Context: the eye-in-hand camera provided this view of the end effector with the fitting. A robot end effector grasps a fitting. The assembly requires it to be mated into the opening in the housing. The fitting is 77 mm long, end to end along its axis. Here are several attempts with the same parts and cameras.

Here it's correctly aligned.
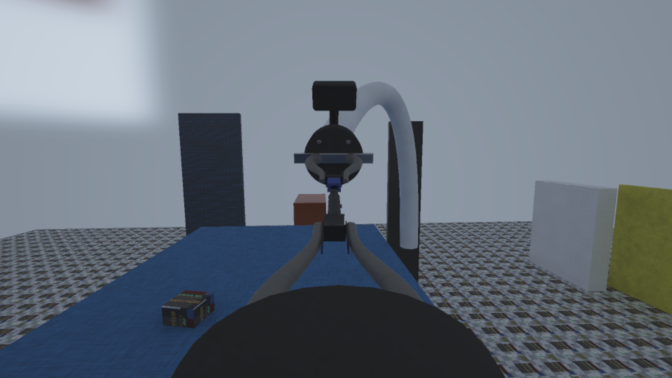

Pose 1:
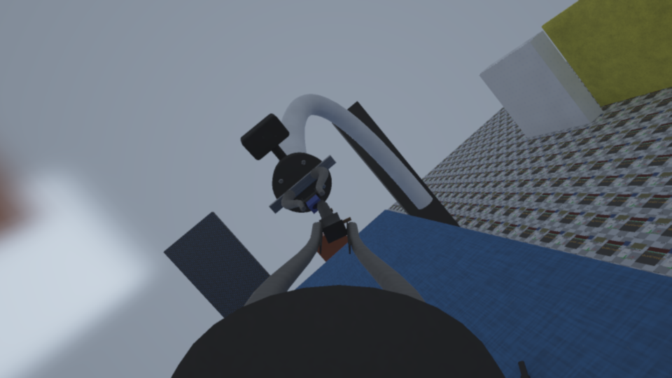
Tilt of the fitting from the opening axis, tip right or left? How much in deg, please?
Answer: right, 2°

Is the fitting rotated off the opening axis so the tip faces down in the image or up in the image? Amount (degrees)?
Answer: 0°

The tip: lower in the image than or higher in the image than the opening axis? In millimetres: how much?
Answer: higher, 4 mm

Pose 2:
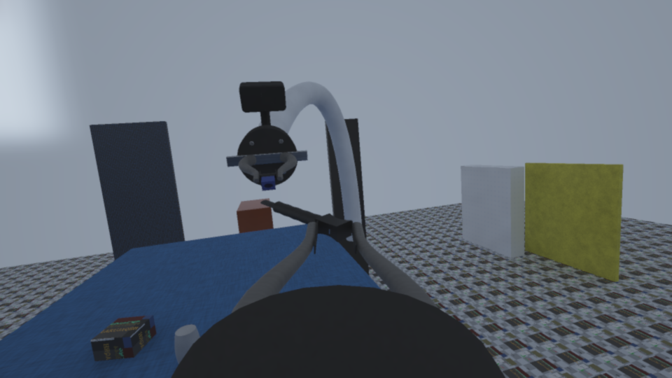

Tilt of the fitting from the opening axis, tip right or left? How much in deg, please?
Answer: left, 34°

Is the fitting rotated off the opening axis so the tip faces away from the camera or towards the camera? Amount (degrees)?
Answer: away, 5°

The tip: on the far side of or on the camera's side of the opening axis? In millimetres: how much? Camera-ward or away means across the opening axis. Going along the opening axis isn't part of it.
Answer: far side, 3 mm

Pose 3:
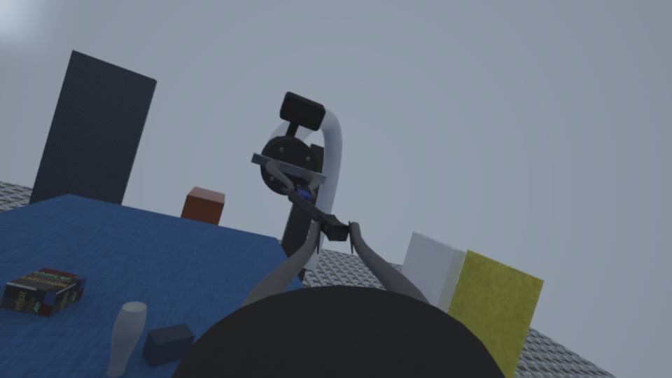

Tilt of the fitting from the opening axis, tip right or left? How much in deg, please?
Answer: left, 15°

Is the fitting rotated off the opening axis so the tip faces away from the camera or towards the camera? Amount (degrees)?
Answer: towards, 9°

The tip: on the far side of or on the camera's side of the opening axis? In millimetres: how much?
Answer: camera's side, 23 mm

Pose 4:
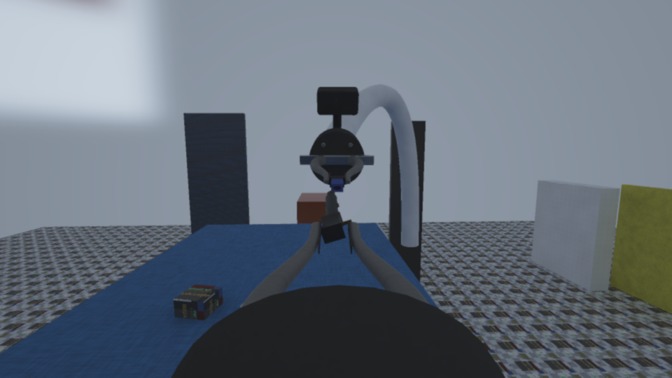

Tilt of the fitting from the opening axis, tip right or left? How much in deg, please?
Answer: left, 2°

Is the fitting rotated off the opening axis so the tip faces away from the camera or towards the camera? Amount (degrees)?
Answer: away, 1°

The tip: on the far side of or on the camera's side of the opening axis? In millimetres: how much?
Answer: camera's side, 6 mm

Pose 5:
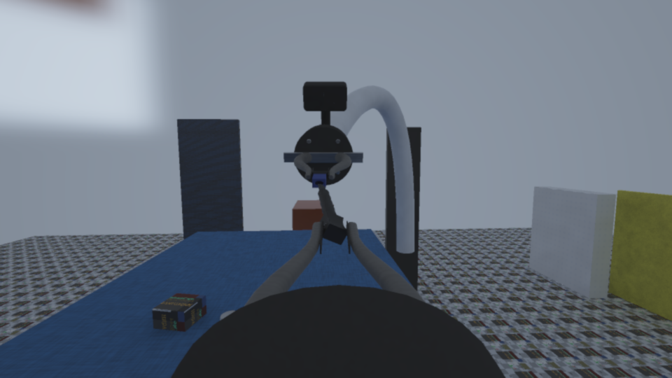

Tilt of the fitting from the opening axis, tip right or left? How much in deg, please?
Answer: left, 8°

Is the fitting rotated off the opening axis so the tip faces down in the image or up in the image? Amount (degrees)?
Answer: up, 5°

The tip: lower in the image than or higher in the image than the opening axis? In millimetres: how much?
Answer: 0 mm
